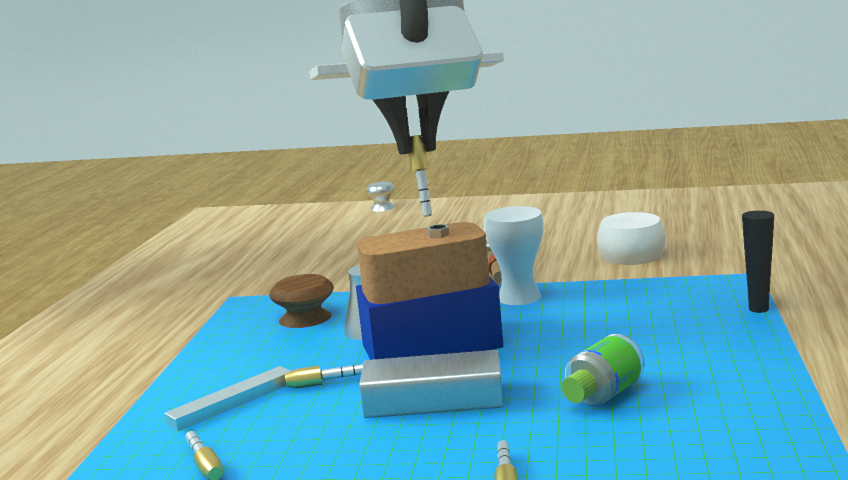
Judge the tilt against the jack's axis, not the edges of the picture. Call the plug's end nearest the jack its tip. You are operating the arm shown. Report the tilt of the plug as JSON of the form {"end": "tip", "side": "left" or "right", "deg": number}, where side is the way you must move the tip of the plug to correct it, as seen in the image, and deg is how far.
{"end": "tip", "side": "left", "deg": 4}
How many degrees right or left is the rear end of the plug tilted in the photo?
4° left.
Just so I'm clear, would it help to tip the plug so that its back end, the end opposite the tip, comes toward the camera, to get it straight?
Yes
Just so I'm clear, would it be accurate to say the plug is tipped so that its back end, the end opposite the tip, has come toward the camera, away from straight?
No
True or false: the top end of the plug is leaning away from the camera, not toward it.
True
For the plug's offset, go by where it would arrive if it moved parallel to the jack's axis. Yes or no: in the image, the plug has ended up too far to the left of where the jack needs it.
Yes
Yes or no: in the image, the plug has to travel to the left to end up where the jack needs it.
No
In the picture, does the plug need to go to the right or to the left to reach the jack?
It needs to go to the right.
